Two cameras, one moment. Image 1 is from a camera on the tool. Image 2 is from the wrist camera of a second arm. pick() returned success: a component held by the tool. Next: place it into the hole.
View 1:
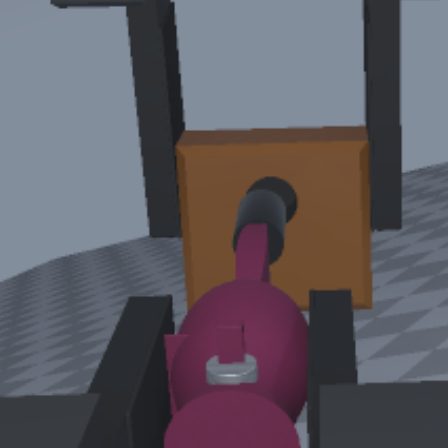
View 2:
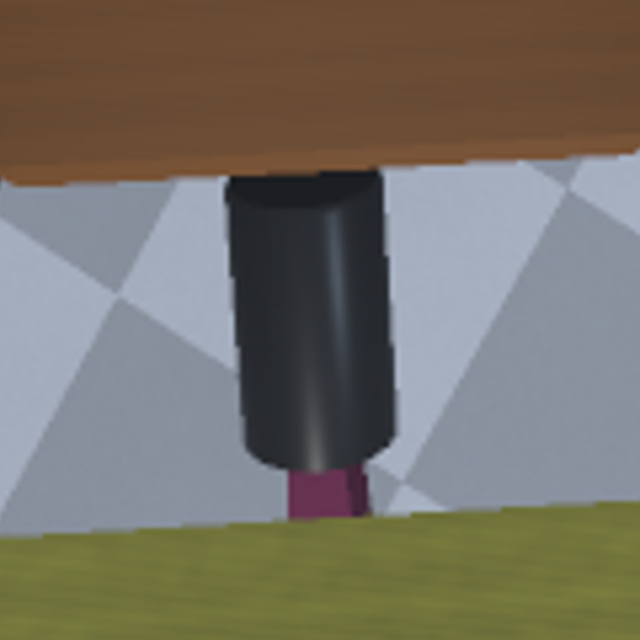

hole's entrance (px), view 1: (271, 202)
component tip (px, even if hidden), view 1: (262, 211)
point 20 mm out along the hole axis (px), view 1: (266, 232)
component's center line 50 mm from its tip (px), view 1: (246, 338)
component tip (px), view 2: (303, 176)
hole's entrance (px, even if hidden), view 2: (326, 119)
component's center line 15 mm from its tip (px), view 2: (320, 428)
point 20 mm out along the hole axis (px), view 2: (348, 474)
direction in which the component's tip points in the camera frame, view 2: [-0.03, -0.96, -0.27]
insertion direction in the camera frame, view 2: [-0.04, -0.98, -0.17]
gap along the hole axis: 3 mm
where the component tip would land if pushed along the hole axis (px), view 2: (299, 116)
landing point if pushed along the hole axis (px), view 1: (263, 206)

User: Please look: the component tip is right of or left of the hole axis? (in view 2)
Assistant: left

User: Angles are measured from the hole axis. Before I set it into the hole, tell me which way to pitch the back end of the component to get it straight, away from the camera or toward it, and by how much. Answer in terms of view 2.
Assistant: Toward the camera by 6°

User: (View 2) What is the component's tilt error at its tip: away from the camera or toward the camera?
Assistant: The tip is off by 6° toward the camera.

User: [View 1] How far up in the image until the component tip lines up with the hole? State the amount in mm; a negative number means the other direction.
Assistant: +1

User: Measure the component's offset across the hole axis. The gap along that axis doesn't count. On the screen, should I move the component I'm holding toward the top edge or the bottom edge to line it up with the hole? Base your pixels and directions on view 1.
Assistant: top
